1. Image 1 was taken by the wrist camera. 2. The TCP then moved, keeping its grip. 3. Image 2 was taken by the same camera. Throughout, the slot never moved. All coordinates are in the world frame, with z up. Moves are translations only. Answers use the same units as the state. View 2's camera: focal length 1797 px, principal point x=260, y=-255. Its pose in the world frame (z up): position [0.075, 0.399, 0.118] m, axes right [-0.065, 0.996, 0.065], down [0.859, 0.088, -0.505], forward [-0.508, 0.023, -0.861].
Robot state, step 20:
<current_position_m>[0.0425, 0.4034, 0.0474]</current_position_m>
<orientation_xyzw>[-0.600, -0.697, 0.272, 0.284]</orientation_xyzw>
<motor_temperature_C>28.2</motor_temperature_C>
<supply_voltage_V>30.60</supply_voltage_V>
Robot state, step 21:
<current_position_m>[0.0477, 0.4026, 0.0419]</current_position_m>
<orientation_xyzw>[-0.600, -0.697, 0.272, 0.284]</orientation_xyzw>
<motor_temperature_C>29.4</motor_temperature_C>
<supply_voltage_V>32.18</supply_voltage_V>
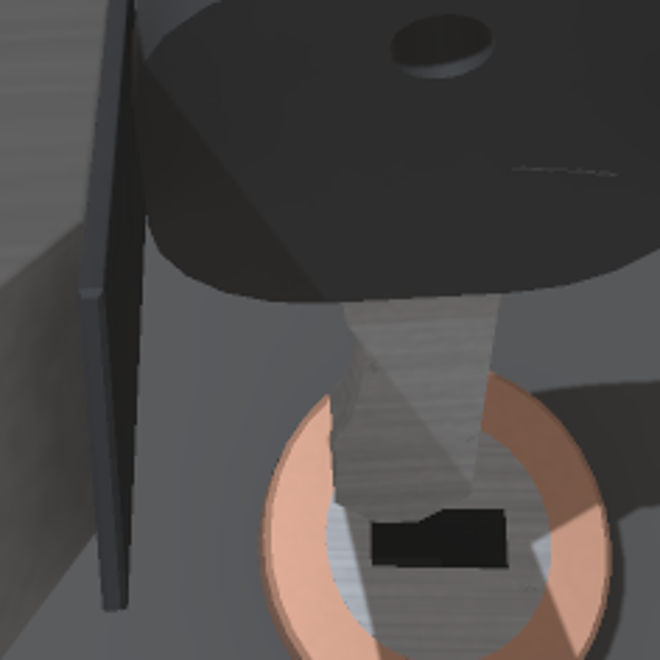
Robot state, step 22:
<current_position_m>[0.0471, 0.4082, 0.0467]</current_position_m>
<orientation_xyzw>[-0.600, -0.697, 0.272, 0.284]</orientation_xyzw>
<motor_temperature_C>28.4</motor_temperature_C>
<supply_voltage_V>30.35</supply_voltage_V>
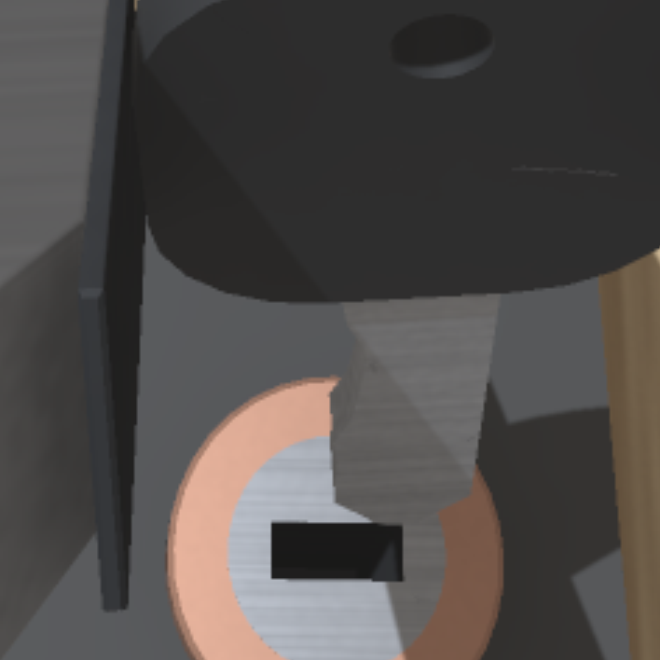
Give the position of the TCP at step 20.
[0.0425, 0.4034, 0.0474]
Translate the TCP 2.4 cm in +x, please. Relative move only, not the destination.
[0.0240, 0.0000, 0.0000]
